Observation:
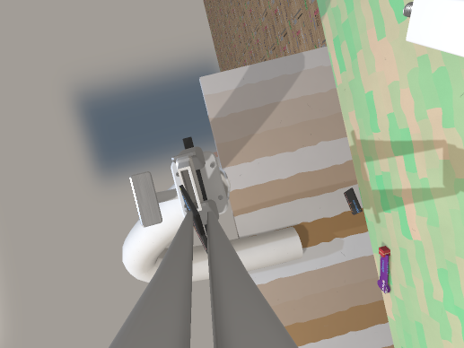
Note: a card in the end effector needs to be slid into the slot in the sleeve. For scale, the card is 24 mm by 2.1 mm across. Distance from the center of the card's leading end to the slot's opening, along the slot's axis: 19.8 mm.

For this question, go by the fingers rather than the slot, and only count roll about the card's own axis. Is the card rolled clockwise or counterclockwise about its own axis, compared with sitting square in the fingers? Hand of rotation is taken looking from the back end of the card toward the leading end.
Counterclockwise
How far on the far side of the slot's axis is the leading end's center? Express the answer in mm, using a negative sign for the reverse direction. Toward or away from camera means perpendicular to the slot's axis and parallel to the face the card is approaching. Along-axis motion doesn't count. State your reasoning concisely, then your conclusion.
Leading end at [186, 203], slot at [190, 190]
Gap along the axis ≈ 19.8 mm
Pushed straight in, it lands at [186, 191]
Its miss has a component of 1.1 px farther from the camera
Scale that way ≈ 1.53 px/mm
Offset = 1.1 / 1.53 = 0.7 mm
Answer: 0.7
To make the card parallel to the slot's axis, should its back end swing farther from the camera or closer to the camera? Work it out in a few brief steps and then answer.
Leading end at [186, 203]
30 mm back along its center line: [202, 232]
If it were straight, that would be at [186, 226]
The difference has a component of 7.1 px farther from the camera
At about 1.92 px/mm, that's 7.1 / 1.92 = 3.7 mm
Its back end leans asin(3.7 / 30) = 7° that way, so its leading end points closer to the camera
Answer: Closer
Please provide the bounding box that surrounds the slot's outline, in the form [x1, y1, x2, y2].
[180, 169, 198, 210]
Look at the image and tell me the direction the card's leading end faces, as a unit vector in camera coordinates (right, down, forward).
[-0.27, -0.41, 0.87]
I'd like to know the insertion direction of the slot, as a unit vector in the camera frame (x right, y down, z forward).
[-0.02, -0.30, 0.95]
